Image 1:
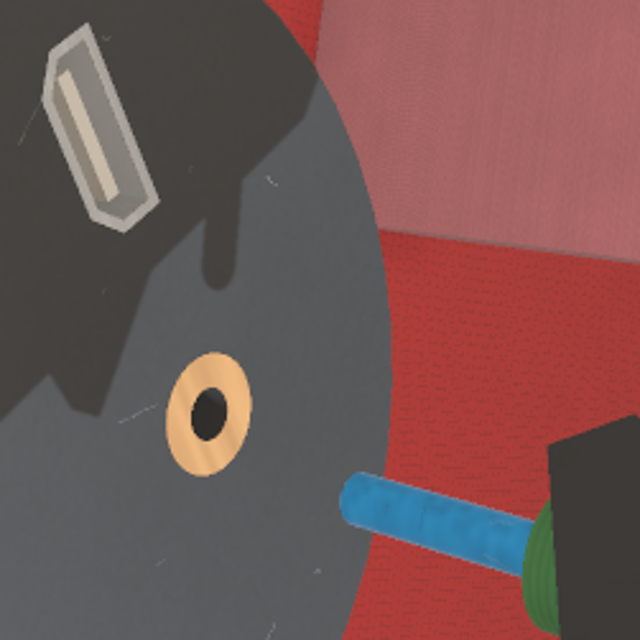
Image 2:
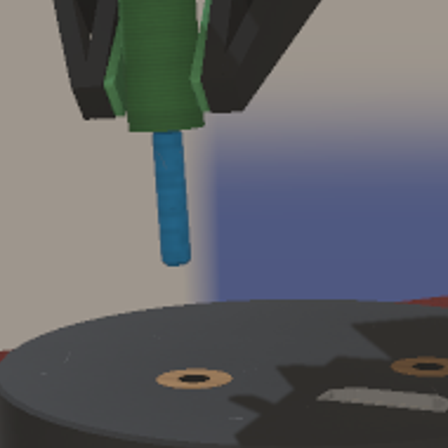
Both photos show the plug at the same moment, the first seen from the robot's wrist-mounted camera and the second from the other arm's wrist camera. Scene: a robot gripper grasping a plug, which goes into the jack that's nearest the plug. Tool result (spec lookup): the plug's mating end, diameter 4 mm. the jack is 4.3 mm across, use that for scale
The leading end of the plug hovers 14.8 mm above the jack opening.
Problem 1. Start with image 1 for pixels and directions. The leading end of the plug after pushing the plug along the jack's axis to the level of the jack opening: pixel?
(207, 458)

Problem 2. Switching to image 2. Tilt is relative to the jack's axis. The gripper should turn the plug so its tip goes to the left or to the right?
So the tip goes to the left.

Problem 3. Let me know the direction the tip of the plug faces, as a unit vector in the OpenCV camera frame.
[0.07, 0.99, 0.15]

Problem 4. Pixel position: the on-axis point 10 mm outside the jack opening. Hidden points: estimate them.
(192, 304)

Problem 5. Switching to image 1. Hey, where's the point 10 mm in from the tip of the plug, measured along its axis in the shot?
(463, 529)

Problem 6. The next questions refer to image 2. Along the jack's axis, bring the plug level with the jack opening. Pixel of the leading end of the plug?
(179, 373)

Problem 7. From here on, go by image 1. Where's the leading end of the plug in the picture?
(350, 496)

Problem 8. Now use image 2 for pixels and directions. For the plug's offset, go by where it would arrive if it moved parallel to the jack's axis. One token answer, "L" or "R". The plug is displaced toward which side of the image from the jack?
L

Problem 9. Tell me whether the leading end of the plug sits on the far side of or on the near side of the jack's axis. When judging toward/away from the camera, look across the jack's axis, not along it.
far side

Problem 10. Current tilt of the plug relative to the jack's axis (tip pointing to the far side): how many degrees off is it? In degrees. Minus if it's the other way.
-1

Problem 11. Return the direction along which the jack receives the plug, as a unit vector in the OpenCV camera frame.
[0.02, 0.99, 0.16]

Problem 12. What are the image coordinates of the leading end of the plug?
(176, 264)

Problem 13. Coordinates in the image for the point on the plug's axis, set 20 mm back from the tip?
(165, 112)

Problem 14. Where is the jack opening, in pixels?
(194, 378)

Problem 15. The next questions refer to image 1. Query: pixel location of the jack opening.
(209, 414)
